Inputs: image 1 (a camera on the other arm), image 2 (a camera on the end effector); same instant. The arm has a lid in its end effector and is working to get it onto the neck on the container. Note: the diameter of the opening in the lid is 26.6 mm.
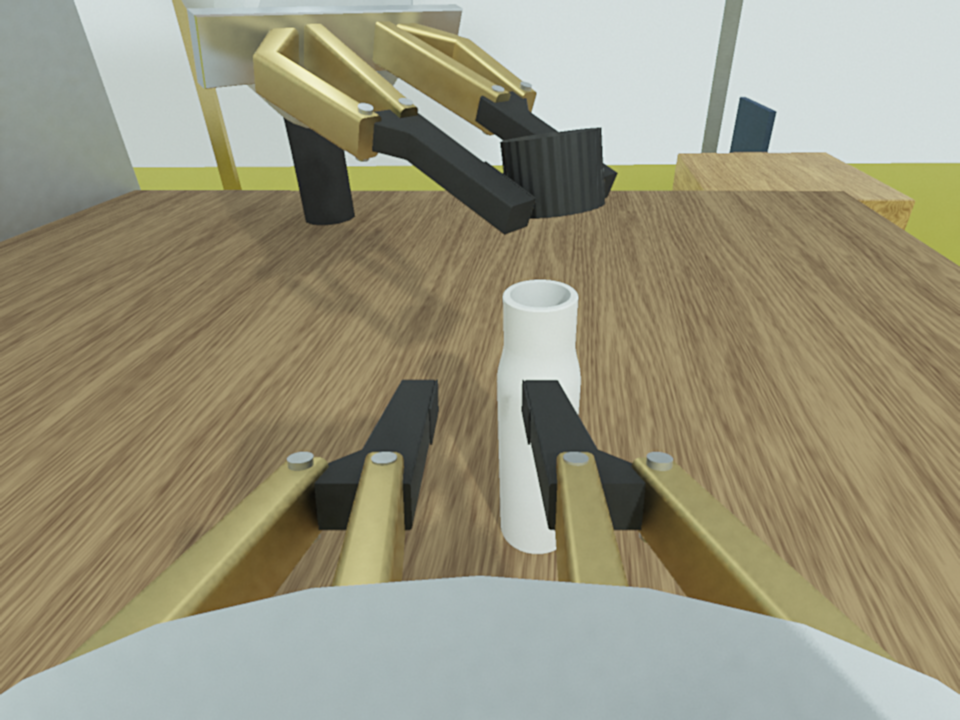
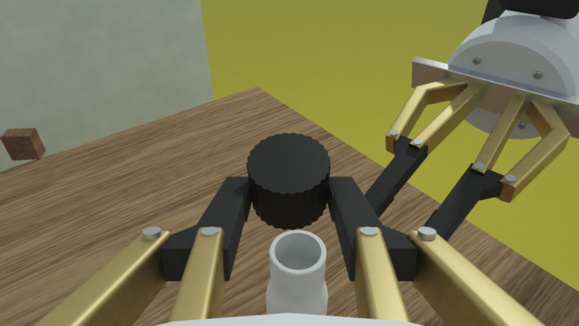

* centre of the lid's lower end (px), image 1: [555, 208]
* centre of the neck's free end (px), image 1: [540, 294]
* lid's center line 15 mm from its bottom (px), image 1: [551, 158]
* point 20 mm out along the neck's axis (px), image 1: [541, 236]
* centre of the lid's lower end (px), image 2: [289, 198]
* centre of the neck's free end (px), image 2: [297, 250]
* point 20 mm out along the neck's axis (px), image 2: [298, 218]
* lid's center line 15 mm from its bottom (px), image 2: [288, 173]
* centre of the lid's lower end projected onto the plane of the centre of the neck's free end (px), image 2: [289, 245]
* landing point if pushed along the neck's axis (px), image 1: [553, 293]

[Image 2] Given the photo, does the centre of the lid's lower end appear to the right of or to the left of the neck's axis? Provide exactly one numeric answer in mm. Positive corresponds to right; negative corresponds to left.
-4

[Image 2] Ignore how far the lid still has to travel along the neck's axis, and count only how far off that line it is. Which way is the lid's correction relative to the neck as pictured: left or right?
Right

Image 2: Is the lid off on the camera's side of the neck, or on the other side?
the other side

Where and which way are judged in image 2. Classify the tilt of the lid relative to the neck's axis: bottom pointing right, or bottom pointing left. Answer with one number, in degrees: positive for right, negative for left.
1

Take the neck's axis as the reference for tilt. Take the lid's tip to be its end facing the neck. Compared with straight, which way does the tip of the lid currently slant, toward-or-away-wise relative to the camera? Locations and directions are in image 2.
Away from the camera

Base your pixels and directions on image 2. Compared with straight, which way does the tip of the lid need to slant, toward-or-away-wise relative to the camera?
Toward the camera

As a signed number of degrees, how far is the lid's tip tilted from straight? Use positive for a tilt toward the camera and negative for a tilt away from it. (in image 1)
+7°

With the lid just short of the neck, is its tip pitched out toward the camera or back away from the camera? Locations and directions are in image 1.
Out toward the camera
